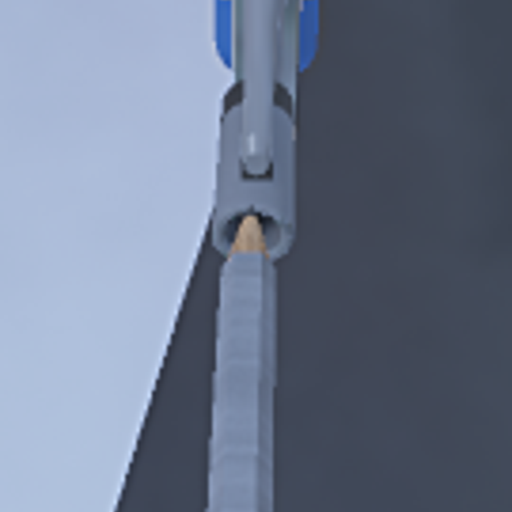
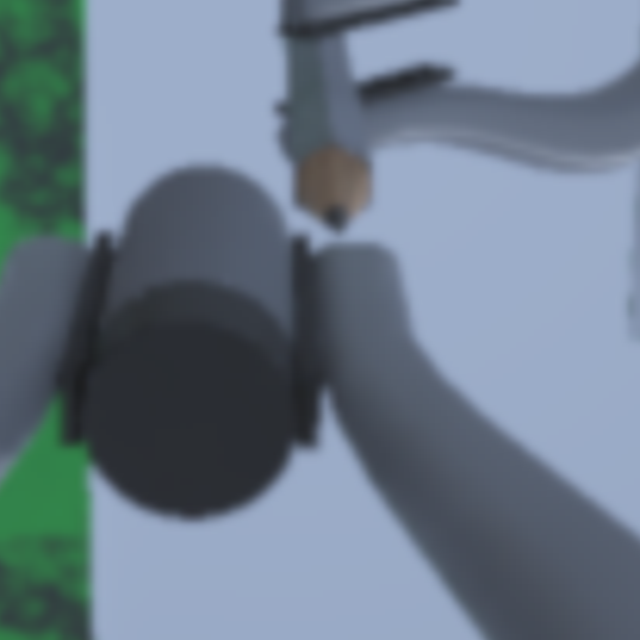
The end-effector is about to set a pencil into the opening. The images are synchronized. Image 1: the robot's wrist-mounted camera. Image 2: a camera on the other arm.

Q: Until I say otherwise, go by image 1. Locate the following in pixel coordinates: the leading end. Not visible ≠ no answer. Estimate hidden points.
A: x=251, y=207
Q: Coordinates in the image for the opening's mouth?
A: x=252, y=236
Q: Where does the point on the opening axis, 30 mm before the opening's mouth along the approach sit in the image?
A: x=247, y=386
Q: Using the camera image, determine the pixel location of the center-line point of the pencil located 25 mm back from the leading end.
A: x=246, y=333
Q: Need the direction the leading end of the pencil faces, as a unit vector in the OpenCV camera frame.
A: [0.00, -0.76, 0.64]
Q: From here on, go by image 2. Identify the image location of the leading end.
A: x=338, y=230
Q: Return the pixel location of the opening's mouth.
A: x=205, y=245
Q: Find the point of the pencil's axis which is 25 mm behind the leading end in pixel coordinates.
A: x=327, y=147
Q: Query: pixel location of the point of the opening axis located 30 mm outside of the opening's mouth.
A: x=214, y=143
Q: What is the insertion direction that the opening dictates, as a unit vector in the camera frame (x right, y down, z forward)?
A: [0.01, 0.17, -0.98]
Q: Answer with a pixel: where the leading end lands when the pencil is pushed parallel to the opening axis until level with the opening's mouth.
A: x=340, y=248
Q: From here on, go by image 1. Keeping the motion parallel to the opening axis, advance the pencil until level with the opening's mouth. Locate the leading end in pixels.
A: x=251, y=186
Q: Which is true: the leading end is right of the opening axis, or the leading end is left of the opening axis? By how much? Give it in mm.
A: 0.4 mm left
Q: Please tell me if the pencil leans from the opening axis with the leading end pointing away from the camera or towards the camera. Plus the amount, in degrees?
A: 0°
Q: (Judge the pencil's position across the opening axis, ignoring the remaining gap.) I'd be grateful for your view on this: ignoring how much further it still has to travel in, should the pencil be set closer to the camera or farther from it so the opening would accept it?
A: farther
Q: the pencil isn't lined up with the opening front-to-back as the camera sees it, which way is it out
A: forward, toward the camera
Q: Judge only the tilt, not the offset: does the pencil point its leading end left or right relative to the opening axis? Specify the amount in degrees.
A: 0°
